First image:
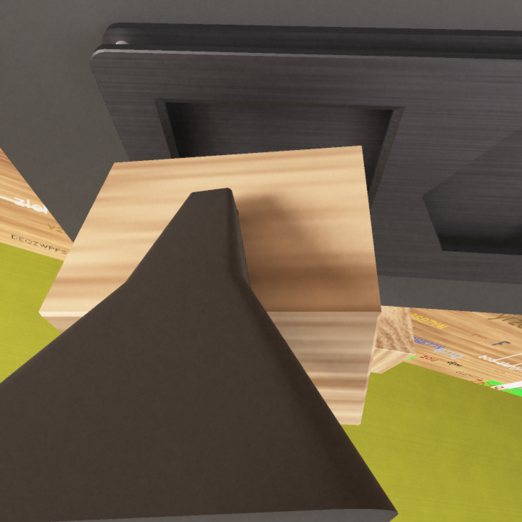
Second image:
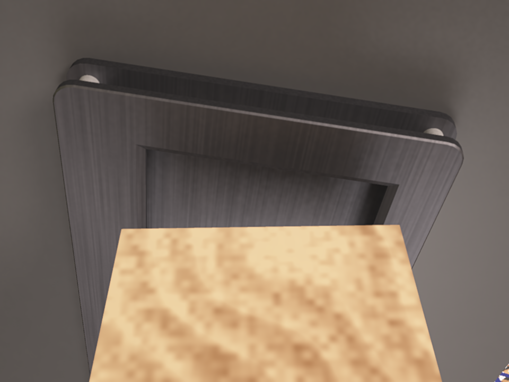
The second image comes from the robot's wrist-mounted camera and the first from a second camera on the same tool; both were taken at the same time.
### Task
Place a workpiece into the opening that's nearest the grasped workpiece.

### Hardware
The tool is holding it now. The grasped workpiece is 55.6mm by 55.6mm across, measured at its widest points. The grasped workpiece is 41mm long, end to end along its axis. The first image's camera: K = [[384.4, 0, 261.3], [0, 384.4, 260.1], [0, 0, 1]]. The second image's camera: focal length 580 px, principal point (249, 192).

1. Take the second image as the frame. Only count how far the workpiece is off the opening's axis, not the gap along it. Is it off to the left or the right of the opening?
right
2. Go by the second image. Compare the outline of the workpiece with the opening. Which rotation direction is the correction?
Clockwise
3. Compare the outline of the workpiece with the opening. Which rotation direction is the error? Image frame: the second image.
Counterclockwise
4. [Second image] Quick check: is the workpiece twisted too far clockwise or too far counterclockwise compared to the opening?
counterclockwise
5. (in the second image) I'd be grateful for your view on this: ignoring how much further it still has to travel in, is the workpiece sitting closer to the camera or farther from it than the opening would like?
closer
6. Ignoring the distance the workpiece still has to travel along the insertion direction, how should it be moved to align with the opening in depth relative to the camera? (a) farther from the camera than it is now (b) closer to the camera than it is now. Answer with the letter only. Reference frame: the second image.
a
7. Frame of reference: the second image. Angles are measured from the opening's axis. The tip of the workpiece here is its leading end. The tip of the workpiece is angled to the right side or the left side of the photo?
It is angled to the left side.
